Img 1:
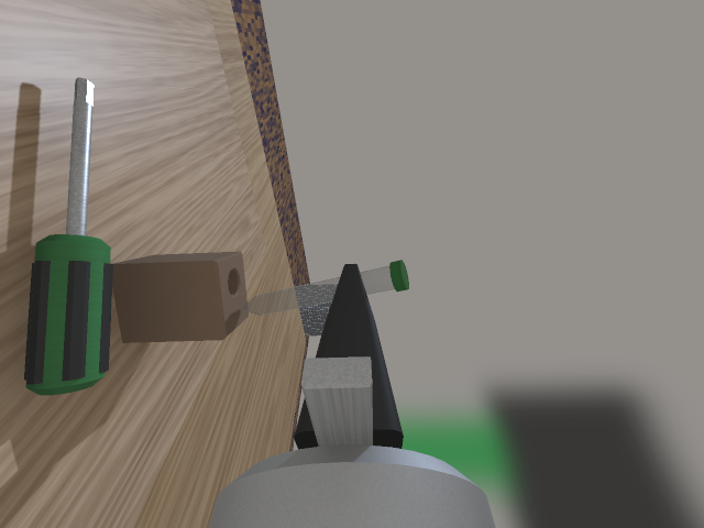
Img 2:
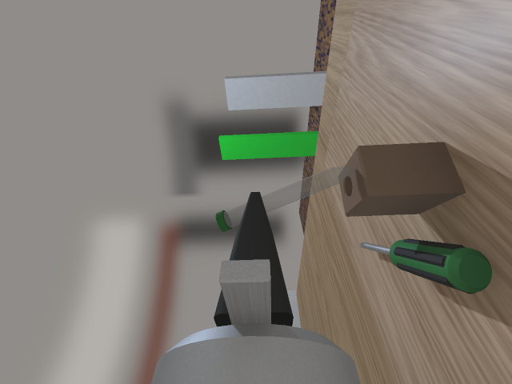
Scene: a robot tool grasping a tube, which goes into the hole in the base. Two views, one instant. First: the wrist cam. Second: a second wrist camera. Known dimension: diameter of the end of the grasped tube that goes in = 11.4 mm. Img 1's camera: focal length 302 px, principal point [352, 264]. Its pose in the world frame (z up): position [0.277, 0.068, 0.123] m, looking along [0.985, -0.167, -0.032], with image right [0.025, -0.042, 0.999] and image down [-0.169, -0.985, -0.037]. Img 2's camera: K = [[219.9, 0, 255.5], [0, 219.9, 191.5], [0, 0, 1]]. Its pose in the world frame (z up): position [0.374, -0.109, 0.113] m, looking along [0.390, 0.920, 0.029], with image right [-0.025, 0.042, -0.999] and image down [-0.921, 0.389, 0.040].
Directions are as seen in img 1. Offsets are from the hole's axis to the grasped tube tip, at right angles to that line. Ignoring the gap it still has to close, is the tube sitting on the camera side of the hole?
No

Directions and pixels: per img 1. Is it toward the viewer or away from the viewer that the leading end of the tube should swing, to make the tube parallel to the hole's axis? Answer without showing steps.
Toward

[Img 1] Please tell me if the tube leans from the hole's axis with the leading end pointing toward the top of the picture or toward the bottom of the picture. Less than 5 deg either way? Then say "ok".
Down

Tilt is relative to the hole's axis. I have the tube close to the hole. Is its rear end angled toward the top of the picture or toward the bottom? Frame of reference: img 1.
Top

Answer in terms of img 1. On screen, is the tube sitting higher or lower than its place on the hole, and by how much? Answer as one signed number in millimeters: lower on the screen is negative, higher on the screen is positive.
-14.5 mm

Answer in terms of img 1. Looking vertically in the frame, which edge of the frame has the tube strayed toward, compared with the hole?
The bottom edge

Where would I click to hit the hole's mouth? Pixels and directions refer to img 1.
[234, 282]

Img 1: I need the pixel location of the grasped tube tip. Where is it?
[245, 308]

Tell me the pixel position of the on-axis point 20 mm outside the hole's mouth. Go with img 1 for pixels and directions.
[270, 281]

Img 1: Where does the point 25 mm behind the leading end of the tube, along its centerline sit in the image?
[281, 300]

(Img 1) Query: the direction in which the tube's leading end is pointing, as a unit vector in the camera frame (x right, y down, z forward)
[-0.91, 0.22, 0.34]

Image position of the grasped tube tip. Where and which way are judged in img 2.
[351, 168]

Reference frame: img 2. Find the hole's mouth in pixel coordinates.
[347, 186]

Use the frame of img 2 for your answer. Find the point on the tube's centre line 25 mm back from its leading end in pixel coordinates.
[314, 184]

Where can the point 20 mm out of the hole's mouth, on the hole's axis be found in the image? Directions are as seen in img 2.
[318, 187]

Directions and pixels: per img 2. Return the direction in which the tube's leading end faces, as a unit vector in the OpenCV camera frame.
[0.91, -0.38, -0.13]

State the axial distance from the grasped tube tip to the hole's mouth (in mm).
2.3

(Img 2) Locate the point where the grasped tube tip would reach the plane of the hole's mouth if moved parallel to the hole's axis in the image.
[354, 168]

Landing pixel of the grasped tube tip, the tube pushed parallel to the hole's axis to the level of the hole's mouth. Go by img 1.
[241, 308]
